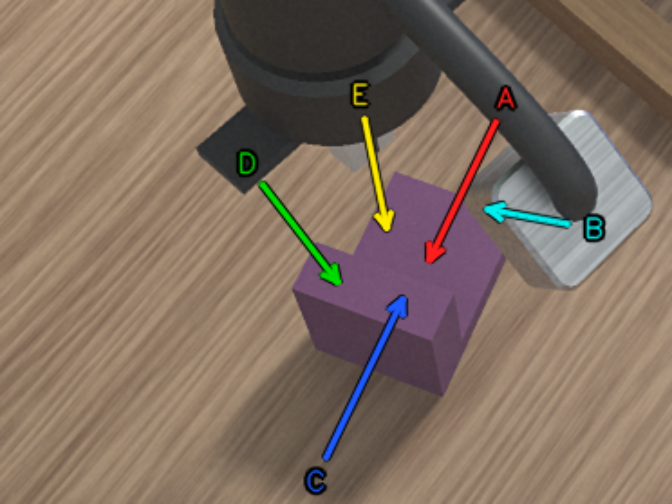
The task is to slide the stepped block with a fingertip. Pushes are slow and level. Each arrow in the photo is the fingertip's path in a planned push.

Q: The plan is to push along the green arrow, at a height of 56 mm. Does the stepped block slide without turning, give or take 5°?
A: No
